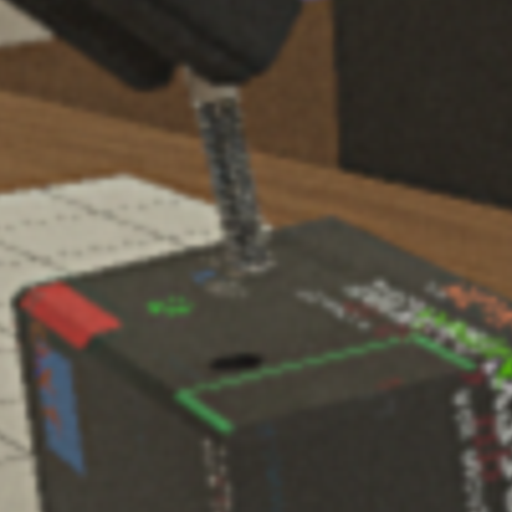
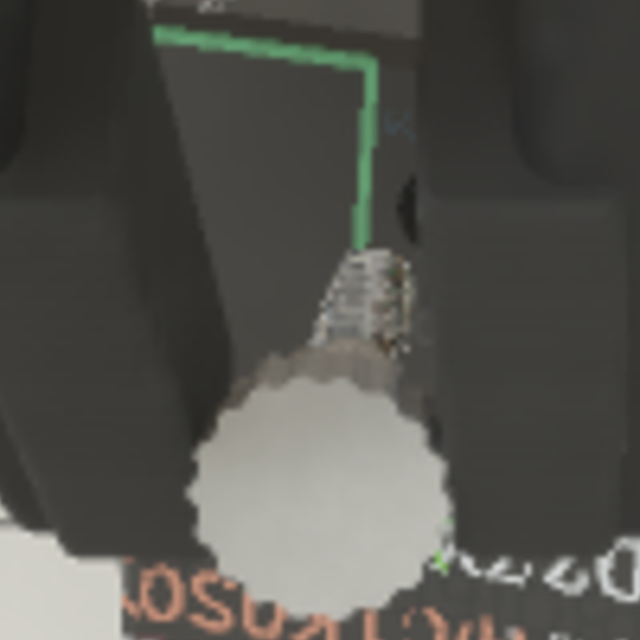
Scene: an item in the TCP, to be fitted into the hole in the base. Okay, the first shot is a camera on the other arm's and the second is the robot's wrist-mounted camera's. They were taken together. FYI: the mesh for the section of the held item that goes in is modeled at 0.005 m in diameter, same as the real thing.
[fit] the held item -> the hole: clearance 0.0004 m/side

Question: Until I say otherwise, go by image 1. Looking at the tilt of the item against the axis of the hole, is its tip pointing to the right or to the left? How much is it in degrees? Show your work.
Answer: Tip at (250, 269)
10 mm back along its center line: (230, 173)
If it were straight, that would be at (237, 174)
The difference has a component of 6.7 px to the left
At about 9.63 px/mm, that's 6.7 / 9.63 = 0.7 mm
Its rear end leans asin(0.7 / 10) = 4° that way, so its tip points to the right
So: right, 4°
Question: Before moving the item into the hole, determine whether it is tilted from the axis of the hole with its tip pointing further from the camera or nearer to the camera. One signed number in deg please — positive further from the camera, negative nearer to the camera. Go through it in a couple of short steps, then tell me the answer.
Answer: Tip at (250, 269)
10 mm back along its center line: (230, 173)
If it were straight, that would be at (237, 174)
The difference has a component of 3.3 px further from the camera
At about 2.35 px/mm, that's 3.3 / 2.35 = 1.4 mm
Its rear end leans asin(1.4 / 10) = 8° that way, so its tip points nearer to the camera
So: -8
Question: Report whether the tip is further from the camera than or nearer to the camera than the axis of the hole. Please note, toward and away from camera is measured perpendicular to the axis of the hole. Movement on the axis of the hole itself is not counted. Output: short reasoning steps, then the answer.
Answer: Image 1: tip at (250, 269), hole at (236, 363)
Image 2: tip at (373, 287), hole at (445, 212)
Let g be the gap along the axis, d the offset away from image 1's camera, and s the offset to the right in image 1
s ≈ 2.8 mm
In image 1 it looks 9.1 mm out along the axis: 0.96 g + 0.29 d = 9.1
In image 2 it looks -0.5 mm across the axis (right is positive): 0.98 d + 0.22 s = -0.5
Solving: g = 9.8 mm, d = -1.1 mm
So: nearer
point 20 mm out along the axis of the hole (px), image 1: (210, 173)
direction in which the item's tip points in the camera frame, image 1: [0.20, 0.97, -0.13]
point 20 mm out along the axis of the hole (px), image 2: (371, 305)
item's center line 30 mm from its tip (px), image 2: (329, 464)
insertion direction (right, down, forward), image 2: [0.16, -0.42, 0.89]
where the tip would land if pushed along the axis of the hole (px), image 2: (409, 242)
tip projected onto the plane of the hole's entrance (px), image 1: (263, 363)
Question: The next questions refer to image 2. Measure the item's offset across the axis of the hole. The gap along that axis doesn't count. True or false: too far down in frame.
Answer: True
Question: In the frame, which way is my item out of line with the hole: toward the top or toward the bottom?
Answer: bottom
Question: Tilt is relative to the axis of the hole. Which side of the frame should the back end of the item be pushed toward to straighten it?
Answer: Left
